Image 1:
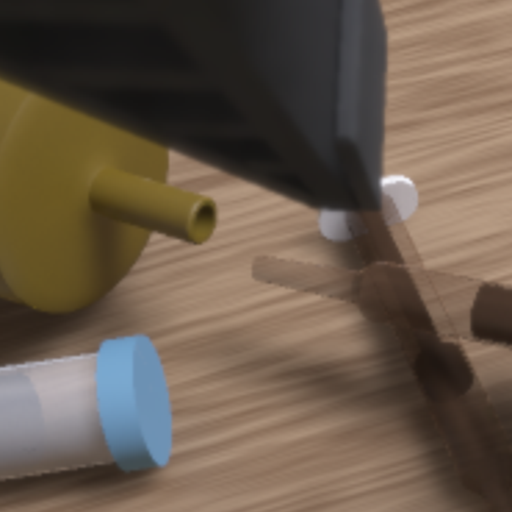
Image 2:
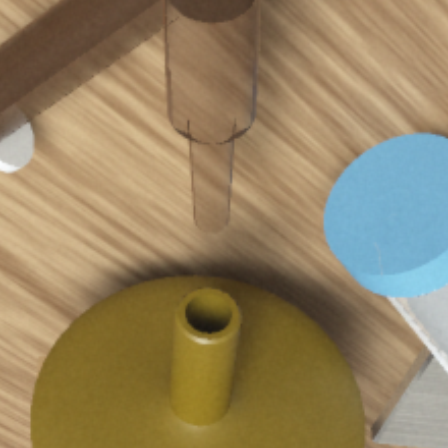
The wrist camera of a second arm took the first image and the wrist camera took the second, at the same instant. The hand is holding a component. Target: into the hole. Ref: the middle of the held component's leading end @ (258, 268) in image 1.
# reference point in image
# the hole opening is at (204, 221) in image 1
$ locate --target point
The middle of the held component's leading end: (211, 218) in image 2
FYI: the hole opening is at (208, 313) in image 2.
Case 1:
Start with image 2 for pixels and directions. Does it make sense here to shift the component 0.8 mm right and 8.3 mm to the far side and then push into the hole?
Not yet. That move goes the wrong way. Swing the component's back end 2.9 deg right and 5.0 deg to the far side, pivoting on its leading end. Move the component 0.8 mm right and 8.3 mm to the near side. Then push it straight in.
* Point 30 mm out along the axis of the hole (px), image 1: (358, 268)
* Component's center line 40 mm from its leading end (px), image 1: (469, 308)
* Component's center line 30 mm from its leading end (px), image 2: (211, 66)
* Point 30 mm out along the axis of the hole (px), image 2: (224, 159)
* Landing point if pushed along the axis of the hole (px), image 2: (207, 258)
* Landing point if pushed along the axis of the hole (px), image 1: (216, 255)

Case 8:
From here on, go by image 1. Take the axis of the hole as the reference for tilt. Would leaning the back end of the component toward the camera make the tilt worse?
Yes

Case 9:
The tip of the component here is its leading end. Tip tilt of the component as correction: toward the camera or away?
As correction, the tip should be tilted 1.8° toward the camera.
